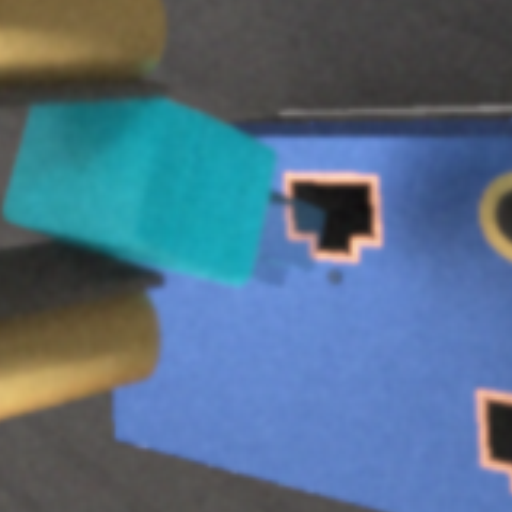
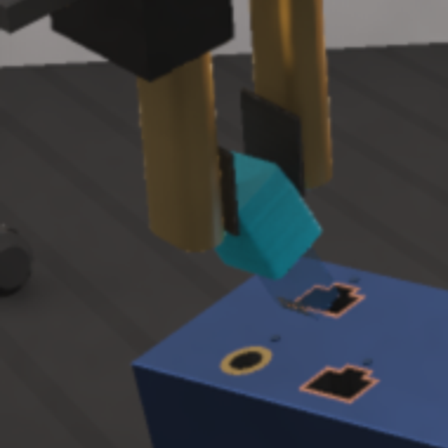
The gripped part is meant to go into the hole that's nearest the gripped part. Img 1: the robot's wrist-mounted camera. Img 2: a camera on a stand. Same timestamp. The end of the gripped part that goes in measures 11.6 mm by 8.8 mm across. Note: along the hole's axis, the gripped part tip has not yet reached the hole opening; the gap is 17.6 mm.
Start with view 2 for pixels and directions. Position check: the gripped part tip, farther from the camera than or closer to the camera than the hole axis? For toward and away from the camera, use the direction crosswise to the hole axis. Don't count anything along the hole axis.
farther
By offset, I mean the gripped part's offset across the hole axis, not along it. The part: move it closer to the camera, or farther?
Closer
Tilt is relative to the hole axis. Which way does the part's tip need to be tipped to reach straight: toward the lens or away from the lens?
Toward the lens, by 11°.
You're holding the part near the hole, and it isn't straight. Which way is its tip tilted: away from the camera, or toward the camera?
away
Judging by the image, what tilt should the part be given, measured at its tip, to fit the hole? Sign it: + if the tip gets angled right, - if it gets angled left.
-16°
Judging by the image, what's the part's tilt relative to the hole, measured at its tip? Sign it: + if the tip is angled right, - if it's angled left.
16°
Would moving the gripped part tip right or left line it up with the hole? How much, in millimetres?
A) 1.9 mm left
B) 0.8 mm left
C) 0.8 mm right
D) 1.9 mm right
D
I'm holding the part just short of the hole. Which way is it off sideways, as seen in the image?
Left.
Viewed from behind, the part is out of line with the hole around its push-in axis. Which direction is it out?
Clockwise
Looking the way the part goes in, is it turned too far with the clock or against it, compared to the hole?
With it
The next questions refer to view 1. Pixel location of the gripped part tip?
(274, 234)
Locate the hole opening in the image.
(331, 208)
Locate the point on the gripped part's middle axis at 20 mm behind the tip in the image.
(168, 194)
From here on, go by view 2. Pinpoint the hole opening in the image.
(338, 384)
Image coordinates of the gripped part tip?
(309, 301)
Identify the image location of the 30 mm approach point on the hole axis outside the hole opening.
(308, 249)
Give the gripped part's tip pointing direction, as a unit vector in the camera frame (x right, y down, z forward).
[0.35, 0.75, 0.57]
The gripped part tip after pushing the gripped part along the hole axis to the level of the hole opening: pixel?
(327, 379)
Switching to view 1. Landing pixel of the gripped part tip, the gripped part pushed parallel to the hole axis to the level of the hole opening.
(356, 214)
